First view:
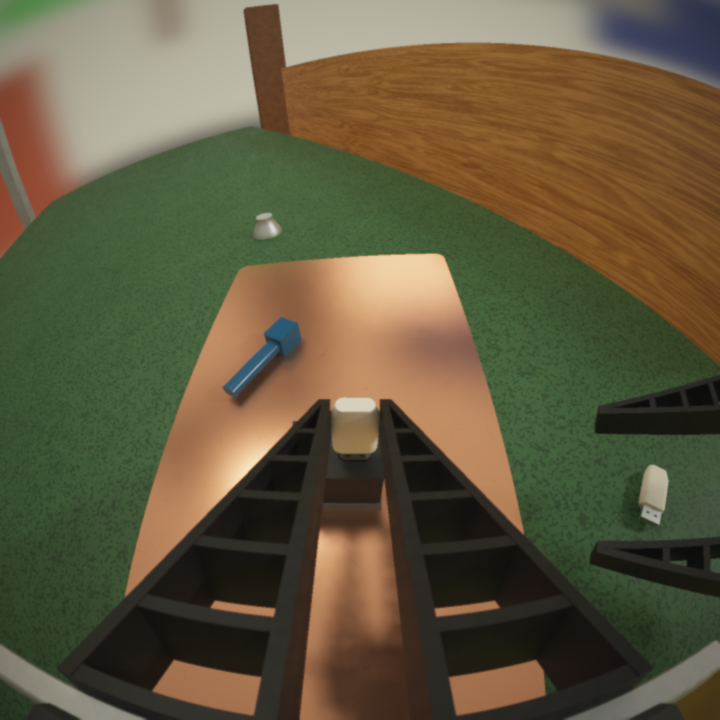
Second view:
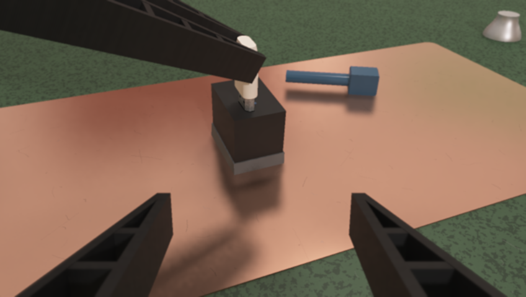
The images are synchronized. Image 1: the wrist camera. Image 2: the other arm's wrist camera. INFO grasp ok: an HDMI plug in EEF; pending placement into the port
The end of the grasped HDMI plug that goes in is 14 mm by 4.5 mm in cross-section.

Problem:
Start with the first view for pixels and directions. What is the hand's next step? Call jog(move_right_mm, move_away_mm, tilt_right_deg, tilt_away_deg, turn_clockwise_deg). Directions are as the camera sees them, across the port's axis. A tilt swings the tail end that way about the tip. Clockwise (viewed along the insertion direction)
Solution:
jog(-0.1, -0.1, 0, 0, 0)
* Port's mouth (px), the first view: (354, 456)
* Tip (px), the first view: (354, 455)
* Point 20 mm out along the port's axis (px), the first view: (354, 431)
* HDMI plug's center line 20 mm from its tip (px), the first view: (354, 431)
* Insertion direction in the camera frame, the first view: [0.00, 0.70, 0.71]
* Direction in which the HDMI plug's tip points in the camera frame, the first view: [0.00, 0.70, 0.71]
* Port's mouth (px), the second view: (245, 105)
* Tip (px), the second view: (245, 105)
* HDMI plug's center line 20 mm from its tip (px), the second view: (246, 72)
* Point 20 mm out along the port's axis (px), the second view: (245, 73)
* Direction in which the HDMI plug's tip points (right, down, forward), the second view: [-0.03, 0.79, 0.62]
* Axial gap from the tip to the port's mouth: 0 mm
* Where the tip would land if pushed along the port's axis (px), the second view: (245, 105)
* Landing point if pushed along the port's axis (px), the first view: (354, 456)
